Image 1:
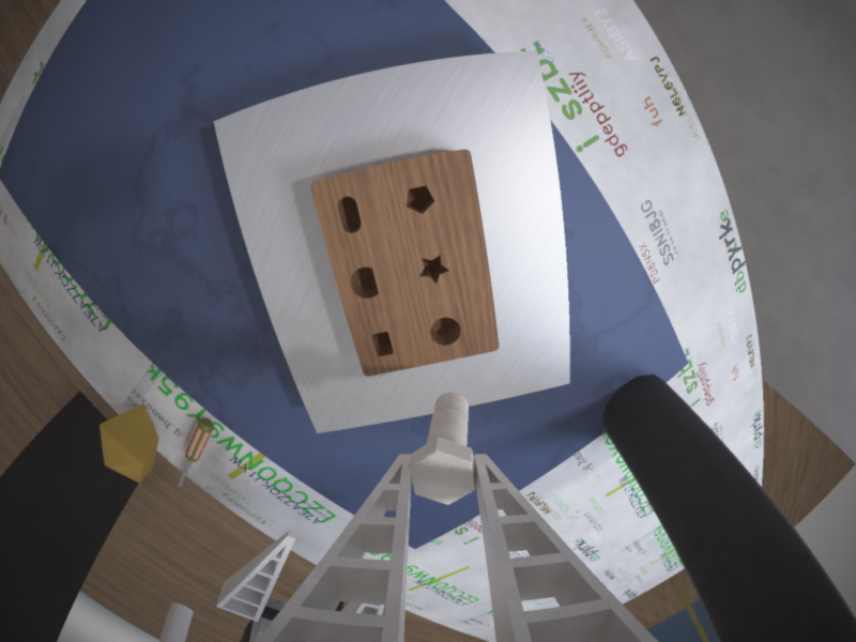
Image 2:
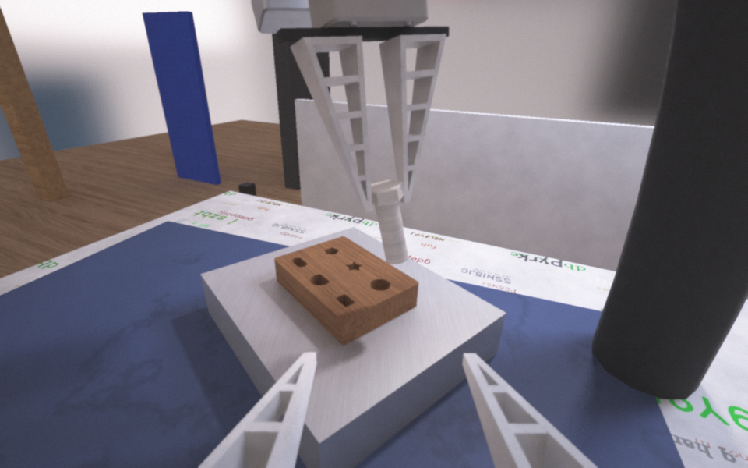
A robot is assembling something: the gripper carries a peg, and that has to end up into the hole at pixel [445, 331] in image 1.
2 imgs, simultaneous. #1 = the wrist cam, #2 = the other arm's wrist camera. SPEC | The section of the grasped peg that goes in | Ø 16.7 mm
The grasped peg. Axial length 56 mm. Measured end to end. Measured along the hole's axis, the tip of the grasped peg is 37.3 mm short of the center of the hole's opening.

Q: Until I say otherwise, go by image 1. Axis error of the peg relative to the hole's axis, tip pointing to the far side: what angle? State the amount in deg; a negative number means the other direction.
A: 9
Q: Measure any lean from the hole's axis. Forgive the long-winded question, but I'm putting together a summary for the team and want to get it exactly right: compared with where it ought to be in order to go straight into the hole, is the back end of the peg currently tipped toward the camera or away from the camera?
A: Toward
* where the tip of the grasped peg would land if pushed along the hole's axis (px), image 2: [394, 300]
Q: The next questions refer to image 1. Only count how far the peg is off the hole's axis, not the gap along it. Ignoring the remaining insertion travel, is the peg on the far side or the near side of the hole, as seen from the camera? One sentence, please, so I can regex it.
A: It is on the far side.
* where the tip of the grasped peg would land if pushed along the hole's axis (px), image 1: [443, 368]
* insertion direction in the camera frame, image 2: [-0.03, 0.90, 0.44]
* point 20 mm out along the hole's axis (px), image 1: [449, 348]
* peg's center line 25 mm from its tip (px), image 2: [391, 227]
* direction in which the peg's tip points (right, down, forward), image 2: [0.19, 0.89, 0.41]
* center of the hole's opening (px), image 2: [380, 284]
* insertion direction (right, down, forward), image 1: [-0.06, -0.42, 0.90]
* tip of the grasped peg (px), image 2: [397, 258]
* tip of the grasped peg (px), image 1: [451, 407]
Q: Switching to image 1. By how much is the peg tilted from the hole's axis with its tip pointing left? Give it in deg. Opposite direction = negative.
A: -9
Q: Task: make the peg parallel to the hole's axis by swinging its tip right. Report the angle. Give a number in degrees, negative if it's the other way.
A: -9
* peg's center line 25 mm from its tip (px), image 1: [448, 434]
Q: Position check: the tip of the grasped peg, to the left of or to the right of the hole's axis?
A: left
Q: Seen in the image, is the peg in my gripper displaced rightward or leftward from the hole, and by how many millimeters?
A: Leftward, 5.6 mm
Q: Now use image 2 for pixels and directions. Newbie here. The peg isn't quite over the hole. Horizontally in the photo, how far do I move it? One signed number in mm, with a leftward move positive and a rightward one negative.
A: +12.3 mm
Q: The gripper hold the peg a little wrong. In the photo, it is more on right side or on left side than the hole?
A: Right side
